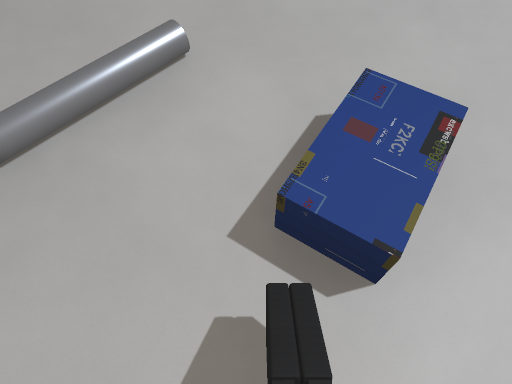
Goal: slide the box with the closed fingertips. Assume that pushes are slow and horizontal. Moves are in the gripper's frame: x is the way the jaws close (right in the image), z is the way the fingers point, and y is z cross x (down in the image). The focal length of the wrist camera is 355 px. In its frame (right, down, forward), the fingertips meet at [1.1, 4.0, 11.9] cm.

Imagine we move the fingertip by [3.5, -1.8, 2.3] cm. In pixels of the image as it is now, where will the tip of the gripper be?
[378, 229]

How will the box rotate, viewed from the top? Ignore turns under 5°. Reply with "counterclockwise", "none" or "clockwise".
counterclockwise

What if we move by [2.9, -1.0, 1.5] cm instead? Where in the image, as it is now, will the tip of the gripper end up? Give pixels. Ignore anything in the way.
[365, 258]

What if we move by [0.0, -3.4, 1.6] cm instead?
[286, 198]

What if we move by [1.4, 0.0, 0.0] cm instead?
[331, 309]
